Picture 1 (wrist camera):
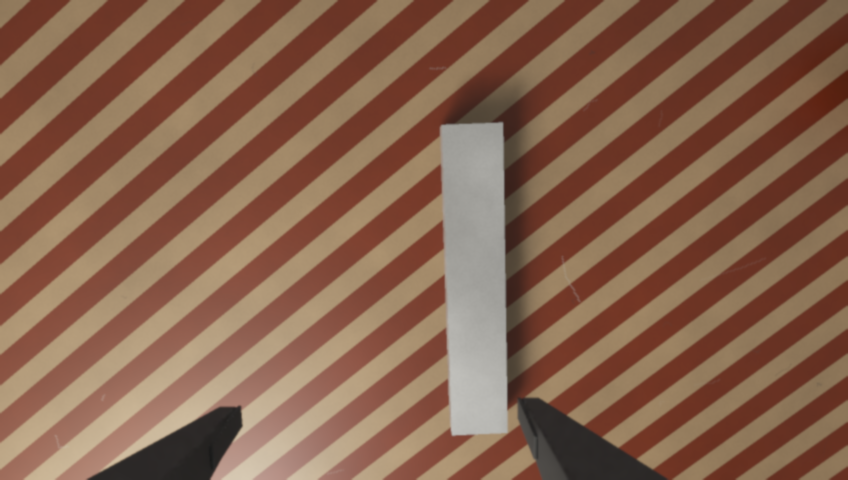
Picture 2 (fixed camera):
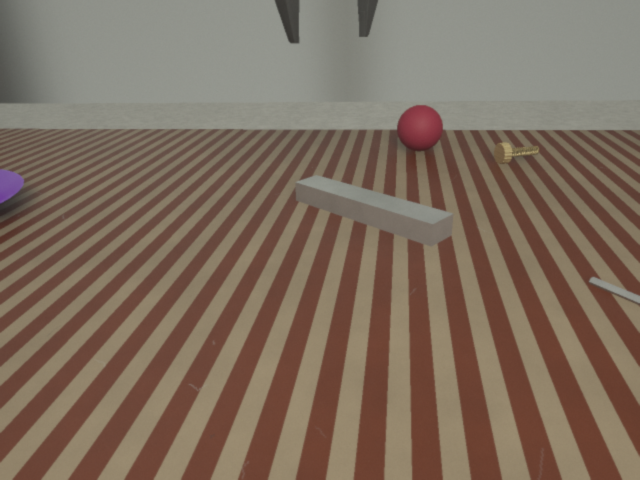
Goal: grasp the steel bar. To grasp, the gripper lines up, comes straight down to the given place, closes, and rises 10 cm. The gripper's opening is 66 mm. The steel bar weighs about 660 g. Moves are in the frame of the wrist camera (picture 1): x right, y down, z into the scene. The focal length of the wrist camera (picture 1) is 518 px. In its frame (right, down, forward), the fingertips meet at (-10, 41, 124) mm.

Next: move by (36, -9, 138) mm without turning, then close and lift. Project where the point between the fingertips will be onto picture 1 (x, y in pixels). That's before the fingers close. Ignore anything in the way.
(473, 303)

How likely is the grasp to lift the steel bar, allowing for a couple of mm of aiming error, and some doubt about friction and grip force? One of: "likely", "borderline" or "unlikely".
likely

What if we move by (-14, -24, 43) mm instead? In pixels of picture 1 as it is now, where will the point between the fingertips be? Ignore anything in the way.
(349, 292)

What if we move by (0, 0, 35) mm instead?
(388, 374)

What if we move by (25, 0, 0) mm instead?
(485, 411)

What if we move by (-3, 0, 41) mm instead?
(380, 369)

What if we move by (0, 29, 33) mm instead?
(389, 471)

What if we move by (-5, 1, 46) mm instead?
(375, 369)

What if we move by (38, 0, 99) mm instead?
(487, 335)
